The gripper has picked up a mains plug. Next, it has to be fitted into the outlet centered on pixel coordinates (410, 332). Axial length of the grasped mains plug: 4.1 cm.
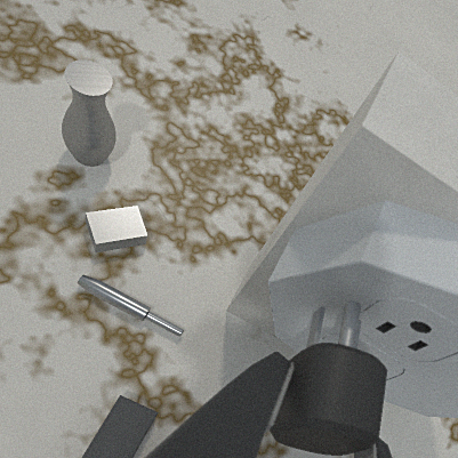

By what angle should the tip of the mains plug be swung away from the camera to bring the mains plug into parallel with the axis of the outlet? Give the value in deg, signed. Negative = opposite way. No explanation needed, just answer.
1
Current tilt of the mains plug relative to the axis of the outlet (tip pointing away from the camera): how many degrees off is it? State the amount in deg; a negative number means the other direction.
-1
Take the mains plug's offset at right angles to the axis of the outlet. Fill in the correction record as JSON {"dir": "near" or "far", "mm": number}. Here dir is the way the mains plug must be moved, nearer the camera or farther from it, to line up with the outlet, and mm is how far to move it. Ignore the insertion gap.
{"dir": "far", "mm": 3.0}
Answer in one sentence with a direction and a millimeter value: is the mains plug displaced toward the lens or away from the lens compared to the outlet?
It is displaced 3.0 mm toward the lens.
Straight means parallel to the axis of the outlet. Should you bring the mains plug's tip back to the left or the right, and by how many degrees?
The right, 11°
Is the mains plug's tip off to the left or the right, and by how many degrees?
The left, 11°
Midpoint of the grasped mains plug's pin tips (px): [344, 310]
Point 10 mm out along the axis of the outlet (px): [401, 360]
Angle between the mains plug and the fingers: 49°
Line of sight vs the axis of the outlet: 62°
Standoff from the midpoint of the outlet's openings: 2.3 mm
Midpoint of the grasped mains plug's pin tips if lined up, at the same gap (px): [408, 338]
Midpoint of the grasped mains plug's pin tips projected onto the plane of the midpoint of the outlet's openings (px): [347, 304]
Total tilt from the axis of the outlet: 11°
